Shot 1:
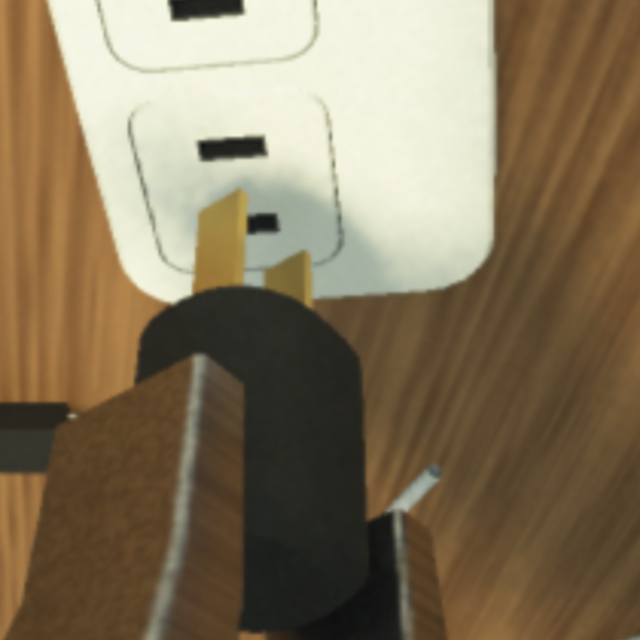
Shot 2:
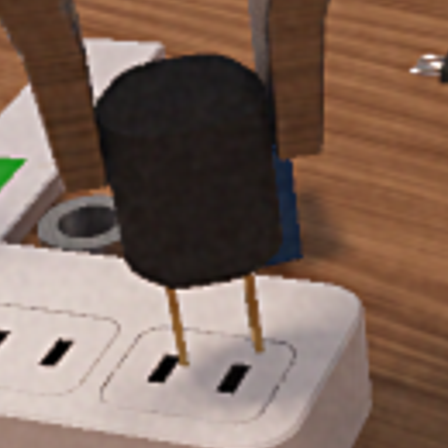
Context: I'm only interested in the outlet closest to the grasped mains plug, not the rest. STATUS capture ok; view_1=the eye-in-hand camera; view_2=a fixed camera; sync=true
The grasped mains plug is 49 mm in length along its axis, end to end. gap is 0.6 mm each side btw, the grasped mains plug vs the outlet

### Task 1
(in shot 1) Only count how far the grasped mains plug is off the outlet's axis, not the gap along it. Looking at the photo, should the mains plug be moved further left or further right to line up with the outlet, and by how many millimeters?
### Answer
Further left, 2 mm
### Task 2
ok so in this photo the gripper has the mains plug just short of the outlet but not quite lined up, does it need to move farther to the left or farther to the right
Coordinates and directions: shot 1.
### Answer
farther to the left
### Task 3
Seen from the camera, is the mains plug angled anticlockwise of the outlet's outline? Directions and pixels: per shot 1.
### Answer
Yes
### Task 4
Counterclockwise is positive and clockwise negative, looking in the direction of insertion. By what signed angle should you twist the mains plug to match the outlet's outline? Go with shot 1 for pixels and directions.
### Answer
-31°
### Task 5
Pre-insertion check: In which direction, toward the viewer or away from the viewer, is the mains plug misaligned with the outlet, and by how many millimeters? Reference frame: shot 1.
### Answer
Away from the viewer, 3 mm
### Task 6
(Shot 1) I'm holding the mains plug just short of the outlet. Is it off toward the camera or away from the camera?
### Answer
It's off away from the camera.
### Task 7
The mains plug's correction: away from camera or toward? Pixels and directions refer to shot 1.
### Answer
Toward the camera.
